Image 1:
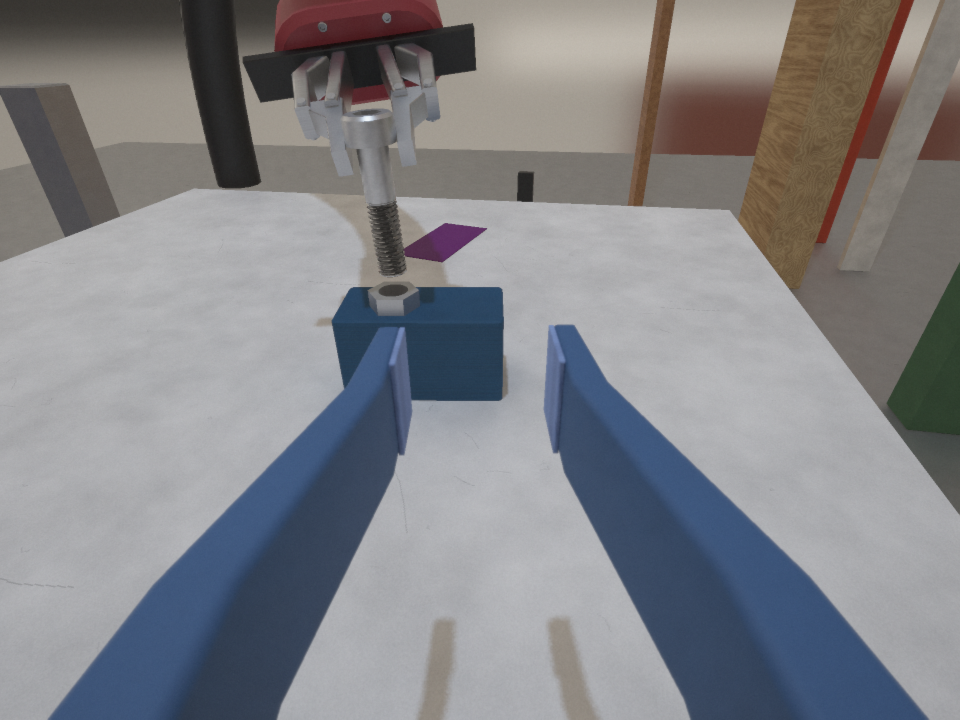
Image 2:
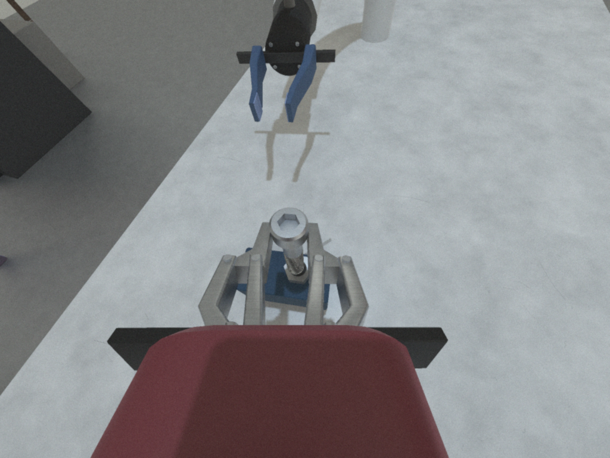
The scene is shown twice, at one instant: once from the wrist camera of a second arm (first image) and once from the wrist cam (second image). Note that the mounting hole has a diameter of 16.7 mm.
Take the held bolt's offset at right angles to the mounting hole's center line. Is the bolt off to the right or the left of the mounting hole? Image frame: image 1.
It's off to the right.
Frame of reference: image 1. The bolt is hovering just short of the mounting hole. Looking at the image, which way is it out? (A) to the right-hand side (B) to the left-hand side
A
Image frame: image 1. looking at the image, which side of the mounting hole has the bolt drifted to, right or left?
right
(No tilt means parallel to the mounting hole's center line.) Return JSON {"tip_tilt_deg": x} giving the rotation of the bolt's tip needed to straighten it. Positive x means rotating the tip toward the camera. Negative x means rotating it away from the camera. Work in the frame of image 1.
{"tip_tilt_deg": 2}
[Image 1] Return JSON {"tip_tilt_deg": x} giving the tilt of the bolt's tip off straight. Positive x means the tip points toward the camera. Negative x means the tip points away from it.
{"tip_tilt_deg": -2}
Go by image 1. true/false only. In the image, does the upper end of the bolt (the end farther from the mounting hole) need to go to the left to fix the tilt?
false
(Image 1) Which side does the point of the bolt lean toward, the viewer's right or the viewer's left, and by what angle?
The viewer's right, 3°
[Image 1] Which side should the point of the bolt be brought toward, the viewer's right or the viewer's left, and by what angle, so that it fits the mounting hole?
The viewer's left, 3°
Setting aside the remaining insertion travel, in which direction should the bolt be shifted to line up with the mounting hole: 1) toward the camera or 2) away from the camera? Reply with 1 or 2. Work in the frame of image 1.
1
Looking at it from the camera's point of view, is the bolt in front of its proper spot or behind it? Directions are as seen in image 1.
behind
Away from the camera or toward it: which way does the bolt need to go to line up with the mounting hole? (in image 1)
toward
